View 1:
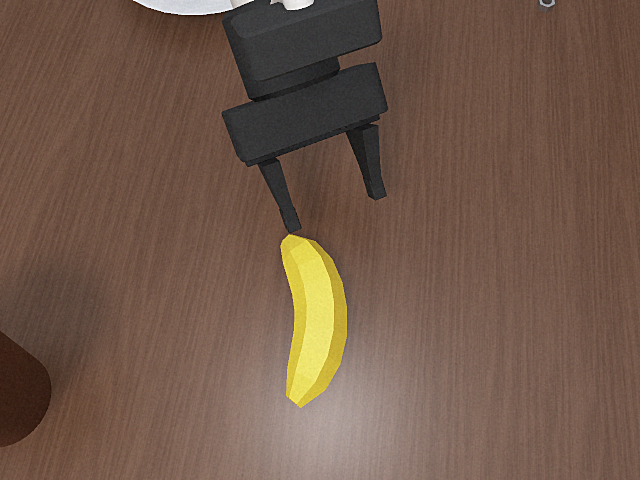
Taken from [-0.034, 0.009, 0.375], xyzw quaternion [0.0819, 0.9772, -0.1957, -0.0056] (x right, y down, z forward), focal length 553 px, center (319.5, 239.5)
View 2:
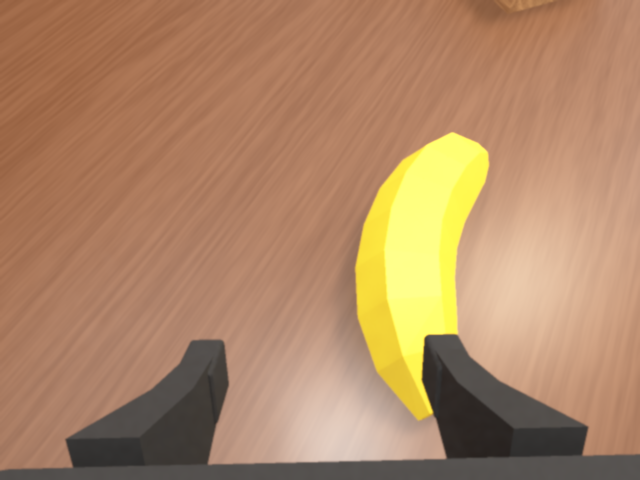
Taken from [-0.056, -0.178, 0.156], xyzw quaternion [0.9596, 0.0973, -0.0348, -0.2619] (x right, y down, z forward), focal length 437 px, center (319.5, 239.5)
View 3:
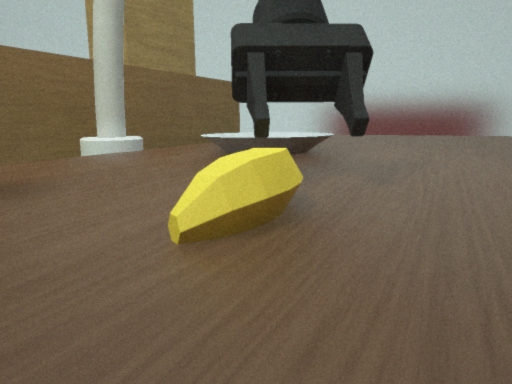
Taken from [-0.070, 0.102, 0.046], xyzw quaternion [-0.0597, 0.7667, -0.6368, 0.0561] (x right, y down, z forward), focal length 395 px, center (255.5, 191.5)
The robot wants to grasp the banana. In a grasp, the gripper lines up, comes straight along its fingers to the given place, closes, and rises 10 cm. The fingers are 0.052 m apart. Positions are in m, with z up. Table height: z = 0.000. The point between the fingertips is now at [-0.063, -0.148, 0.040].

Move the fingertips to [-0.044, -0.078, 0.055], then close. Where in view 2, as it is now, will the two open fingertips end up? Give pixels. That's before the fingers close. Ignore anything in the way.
[344, 142] and [511, 137]

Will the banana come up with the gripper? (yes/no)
no

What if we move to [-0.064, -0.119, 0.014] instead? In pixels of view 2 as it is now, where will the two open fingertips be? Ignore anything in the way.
[265, 303] and [413, 299]

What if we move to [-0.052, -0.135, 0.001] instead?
[291, 364] and [437, 360]

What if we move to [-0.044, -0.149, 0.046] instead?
[294, 377] and [504, 372]

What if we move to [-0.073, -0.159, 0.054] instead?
[158, 388] and [386, 383]

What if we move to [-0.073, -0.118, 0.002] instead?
[245, 306] and [383, 303]

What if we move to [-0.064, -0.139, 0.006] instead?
[253, 363] and [405, 360]
